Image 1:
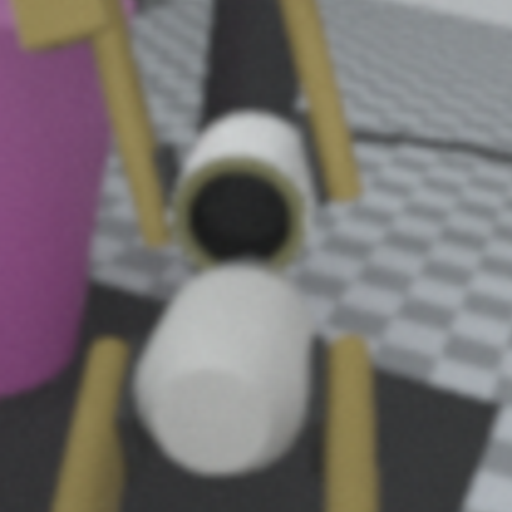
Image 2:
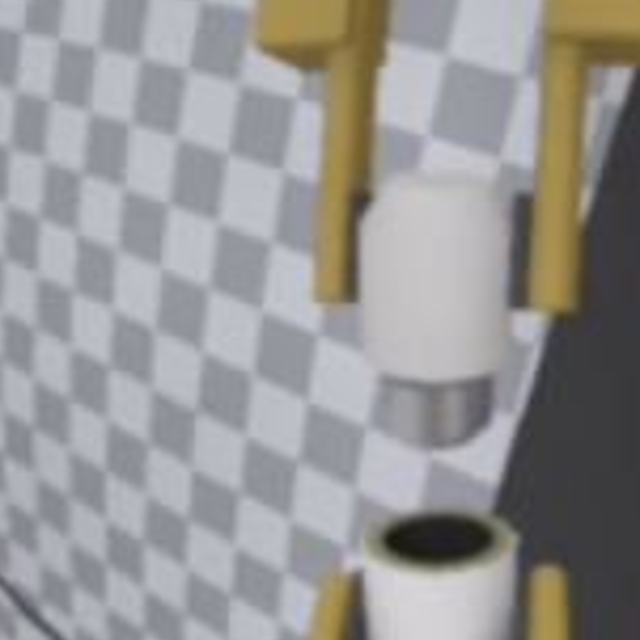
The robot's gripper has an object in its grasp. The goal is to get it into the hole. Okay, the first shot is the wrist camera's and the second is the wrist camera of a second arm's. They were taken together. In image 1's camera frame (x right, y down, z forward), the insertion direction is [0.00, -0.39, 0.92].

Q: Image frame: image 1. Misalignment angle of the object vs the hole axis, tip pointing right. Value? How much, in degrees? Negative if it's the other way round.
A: 3

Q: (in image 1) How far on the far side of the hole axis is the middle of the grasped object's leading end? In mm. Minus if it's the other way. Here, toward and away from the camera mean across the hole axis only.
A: 8.3

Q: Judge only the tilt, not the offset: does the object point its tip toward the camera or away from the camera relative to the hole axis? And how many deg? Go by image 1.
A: away, 4 deg

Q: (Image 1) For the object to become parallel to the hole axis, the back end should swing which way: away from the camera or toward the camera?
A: away
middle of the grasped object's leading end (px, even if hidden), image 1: [252, 306]
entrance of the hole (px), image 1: [239, 220]
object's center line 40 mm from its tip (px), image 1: [212, 416]
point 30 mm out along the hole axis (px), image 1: [219, 295]
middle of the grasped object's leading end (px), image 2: [437, 432]
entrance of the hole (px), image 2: [438, 538]
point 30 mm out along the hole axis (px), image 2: [434, 356]
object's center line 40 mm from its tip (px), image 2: [438, 189]
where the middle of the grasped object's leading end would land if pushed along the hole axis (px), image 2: [439, 512]
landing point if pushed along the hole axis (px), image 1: [259, 270]

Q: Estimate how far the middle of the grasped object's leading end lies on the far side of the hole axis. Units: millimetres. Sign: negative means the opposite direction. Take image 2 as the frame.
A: 9.9

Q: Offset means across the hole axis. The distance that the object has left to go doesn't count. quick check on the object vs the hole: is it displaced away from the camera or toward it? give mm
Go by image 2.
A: away from the camera, 9.9 mm
